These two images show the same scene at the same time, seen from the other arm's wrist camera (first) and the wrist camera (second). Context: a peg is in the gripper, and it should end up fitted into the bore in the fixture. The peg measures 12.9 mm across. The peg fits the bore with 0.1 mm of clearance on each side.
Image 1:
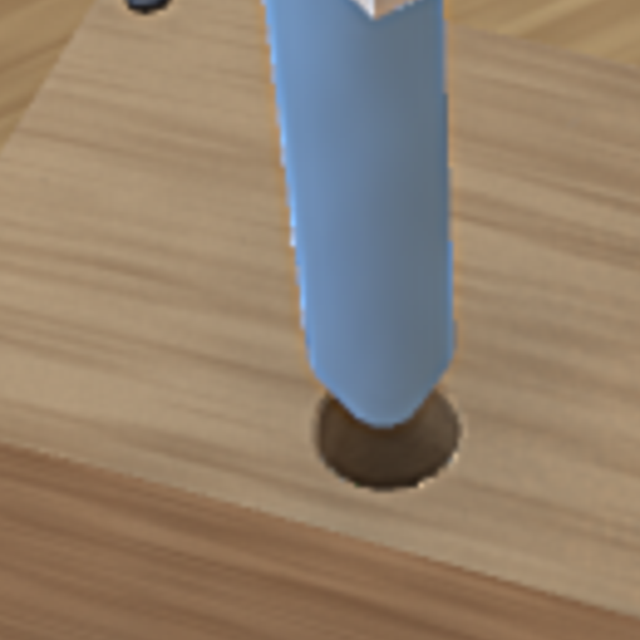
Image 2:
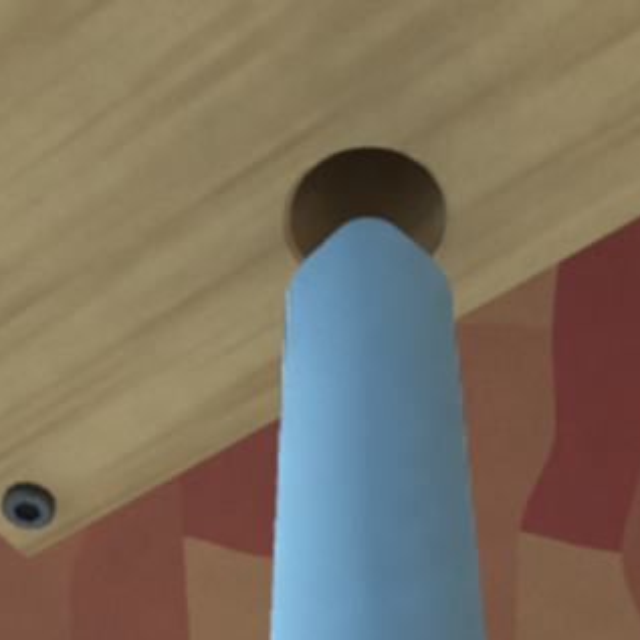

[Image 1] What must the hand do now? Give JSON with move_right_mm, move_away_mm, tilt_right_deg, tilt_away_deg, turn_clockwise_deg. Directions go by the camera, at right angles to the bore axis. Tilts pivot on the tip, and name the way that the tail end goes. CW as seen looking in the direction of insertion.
{"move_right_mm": 0.0, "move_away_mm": -0.1, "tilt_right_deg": 0, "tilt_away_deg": 0, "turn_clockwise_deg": 0}
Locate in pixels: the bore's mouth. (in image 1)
(387, 427)
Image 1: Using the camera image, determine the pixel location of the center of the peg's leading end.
(384, 397)
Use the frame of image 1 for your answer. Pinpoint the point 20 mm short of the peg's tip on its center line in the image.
(373, 255)
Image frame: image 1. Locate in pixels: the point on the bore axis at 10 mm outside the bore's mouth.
(382, 361)
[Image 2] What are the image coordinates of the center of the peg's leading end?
(367, 253)
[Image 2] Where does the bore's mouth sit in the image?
(368, 222)
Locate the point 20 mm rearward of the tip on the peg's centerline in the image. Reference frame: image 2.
(371, 406)
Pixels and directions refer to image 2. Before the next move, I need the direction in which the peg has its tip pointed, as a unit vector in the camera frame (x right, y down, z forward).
[0.00, -0.71, 0.70]
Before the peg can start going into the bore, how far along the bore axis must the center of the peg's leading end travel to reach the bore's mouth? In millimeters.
5 mm
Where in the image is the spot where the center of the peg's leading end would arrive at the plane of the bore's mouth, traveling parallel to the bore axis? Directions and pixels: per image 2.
(367, 223)
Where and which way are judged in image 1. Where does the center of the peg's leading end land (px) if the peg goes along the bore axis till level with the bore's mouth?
(387, 427)
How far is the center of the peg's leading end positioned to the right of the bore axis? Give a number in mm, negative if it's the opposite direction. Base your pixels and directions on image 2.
0
